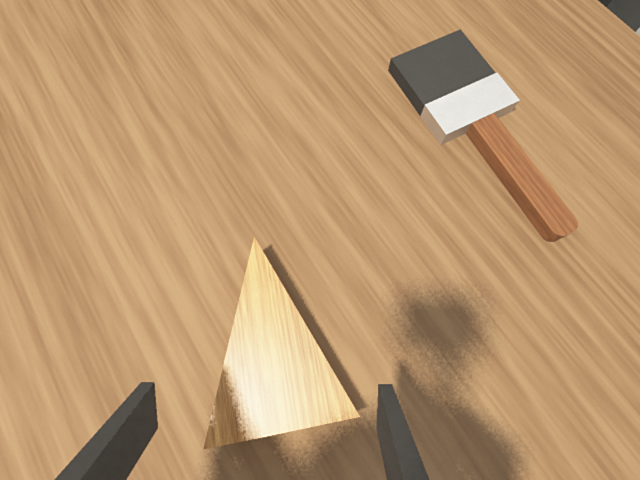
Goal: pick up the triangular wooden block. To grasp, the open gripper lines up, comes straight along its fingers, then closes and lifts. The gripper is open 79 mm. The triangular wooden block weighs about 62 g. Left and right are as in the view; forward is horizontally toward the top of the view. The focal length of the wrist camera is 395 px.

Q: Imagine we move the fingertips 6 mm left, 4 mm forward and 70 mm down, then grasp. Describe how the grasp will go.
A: A finger hits the triangular wooden block on the way in.

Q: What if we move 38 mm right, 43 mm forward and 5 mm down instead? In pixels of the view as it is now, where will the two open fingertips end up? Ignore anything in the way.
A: (268, 291) and (463, 292)

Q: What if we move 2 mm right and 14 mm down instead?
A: (174, 403) and (377, 404)
